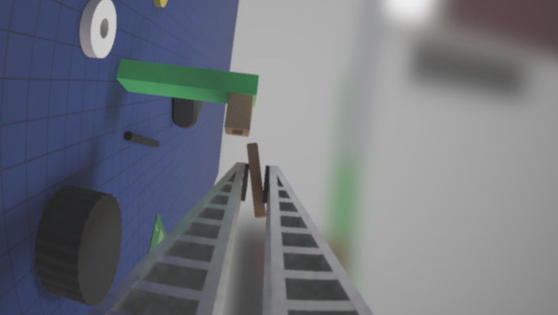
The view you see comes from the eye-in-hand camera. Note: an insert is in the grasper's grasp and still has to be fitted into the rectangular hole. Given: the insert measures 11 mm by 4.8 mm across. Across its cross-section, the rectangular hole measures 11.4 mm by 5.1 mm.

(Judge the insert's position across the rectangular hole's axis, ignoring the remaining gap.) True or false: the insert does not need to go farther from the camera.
False
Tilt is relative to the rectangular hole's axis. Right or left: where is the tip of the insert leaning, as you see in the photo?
left
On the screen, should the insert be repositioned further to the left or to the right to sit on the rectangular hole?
It should be repositioned further to the left.
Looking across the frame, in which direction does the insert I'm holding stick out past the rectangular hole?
To the right.
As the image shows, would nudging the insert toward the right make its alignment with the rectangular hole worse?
Yes
